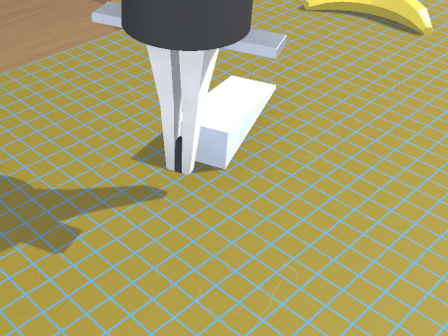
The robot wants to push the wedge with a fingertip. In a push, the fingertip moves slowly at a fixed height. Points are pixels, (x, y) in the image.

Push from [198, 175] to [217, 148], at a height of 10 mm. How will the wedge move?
It slides along with almost no turn.
